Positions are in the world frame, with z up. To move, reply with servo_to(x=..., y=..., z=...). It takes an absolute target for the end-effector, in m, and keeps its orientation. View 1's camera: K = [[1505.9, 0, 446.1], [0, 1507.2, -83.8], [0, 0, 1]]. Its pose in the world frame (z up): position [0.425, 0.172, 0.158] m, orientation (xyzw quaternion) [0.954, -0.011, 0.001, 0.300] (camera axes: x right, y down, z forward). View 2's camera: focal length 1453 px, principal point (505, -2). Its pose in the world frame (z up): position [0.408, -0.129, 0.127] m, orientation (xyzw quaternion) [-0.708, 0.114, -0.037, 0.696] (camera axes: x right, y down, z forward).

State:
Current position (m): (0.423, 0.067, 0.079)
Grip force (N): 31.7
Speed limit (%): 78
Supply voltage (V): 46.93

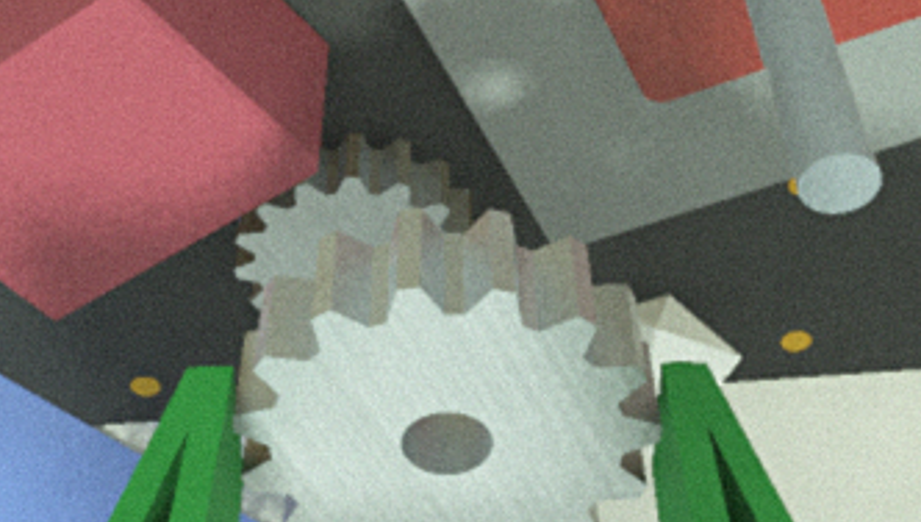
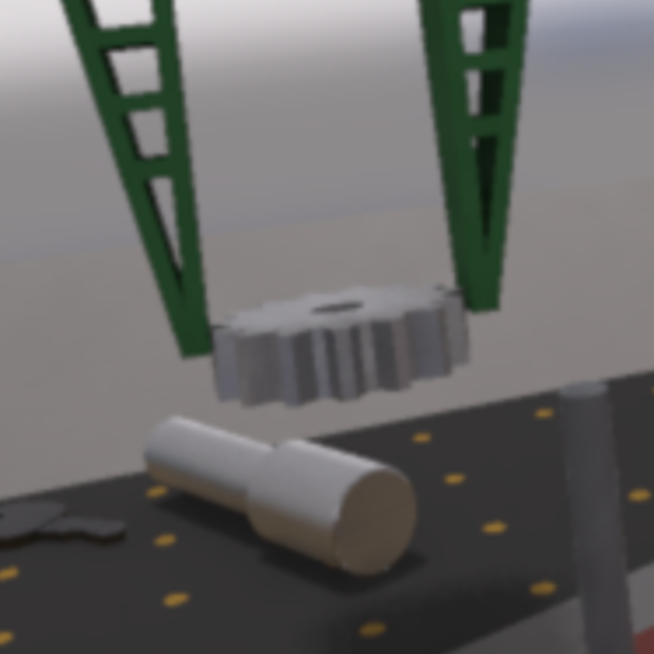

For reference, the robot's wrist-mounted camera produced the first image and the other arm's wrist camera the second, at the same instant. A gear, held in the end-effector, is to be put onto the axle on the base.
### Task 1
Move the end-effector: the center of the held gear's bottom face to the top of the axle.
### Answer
servo_to(x=0.458, y=0.077, z=0.068)
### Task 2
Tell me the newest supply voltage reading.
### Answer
46.93 V
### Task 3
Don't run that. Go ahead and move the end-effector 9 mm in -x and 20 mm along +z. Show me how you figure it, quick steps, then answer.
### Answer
Now at (0.423, 0.067, 0.079)
Move by (-0.009, 0.000, 0.020)
x: 0.423 - 0.009 = 0.414
y: 0.067 + 0.000 = 0.067
z: 0.079 + 0.020 = 0.099
Answer: servo_to(x=0.414, y=0.067, z=0.099)
